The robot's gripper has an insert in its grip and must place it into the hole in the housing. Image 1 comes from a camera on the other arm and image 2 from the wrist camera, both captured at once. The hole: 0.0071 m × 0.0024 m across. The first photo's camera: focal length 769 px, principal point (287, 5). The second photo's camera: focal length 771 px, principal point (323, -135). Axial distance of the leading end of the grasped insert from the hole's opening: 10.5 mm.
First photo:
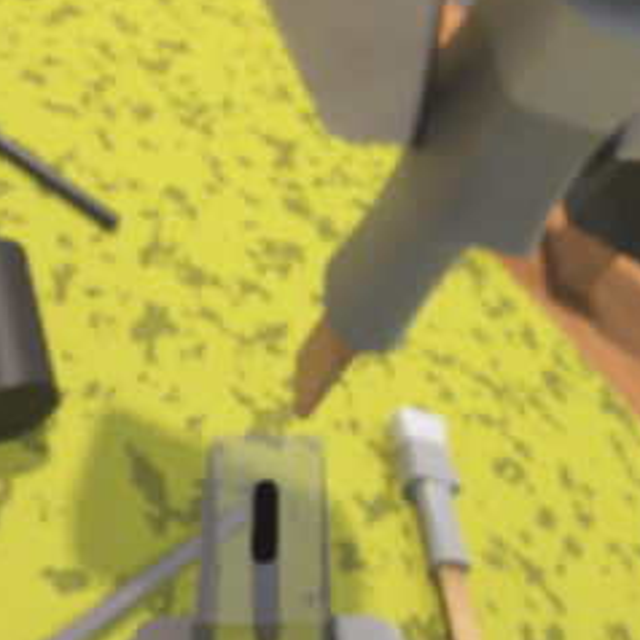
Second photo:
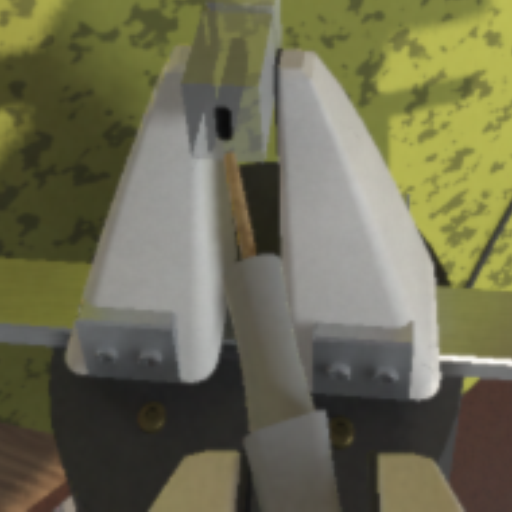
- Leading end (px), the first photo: (302, 384)
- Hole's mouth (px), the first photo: (265, 519)
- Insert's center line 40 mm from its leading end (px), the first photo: (549, 42)
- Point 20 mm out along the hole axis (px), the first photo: (261, 359)
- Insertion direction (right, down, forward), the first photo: [0.00, 0.89, 0.45]
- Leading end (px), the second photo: (230, 165)
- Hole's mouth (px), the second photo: (223, 124)
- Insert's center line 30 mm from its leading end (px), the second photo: (287, 448)
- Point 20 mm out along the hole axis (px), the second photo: (192, 259)
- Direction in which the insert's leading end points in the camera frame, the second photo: [-0.27, -0.62, 0.74]
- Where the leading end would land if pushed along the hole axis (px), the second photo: (244, 99)
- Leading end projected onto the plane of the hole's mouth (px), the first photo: (301, 461)
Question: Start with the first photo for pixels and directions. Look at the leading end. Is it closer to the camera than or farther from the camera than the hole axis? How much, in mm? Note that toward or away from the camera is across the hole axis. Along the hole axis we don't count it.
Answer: Farther, 5 mm
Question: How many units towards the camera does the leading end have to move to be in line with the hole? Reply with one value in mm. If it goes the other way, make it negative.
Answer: 5
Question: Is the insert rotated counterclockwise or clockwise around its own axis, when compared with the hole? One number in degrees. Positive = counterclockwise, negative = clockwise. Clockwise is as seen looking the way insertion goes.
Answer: 0
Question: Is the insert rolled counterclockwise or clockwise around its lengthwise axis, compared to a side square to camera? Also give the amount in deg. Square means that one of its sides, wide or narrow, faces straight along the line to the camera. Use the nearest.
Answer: Counterclockwise, 33°
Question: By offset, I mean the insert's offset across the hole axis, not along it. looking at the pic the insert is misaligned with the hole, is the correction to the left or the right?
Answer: to the left
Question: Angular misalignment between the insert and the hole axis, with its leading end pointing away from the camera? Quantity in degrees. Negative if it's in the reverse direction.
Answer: 10
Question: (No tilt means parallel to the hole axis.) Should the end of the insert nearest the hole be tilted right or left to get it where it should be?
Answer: right
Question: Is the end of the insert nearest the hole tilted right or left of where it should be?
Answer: left
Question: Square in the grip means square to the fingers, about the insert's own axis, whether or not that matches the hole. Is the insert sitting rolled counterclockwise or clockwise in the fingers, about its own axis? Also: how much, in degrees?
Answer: Clockwise, 1°
